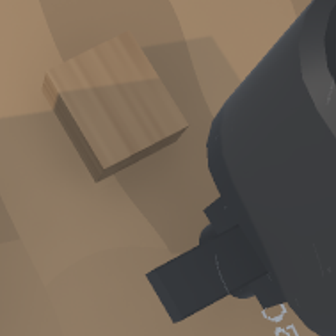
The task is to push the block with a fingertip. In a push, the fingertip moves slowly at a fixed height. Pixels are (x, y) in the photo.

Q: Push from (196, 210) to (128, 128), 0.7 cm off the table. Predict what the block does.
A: It slides along with almost no turn.
